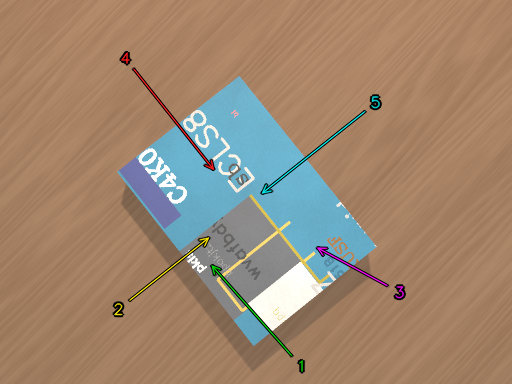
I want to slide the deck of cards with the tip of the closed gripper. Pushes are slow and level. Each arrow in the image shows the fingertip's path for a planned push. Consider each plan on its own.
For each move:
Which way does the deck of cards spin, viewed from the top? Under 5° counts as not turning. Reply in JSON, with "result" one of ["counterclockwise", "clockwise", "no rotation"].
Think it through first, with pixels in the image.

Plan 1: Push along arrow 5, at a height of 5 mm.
Center of mass: (246, 209)
Path: (364, 111) to (262, 192)
Looking along the push, its line passes 2 mm right of the center of mass.
That leaves almost no lever to turn it.
Answer: {"result": "no rotation"}

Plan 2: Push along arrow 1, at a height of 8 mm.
Center of mass: (246, 209)
Path: (291, 355) to (212, 266)
Looking along the push, its line passes 29 mm left of the center of mass.
Pushing on the left turns it clockwise.
Answer: {"result": "clockwise"}
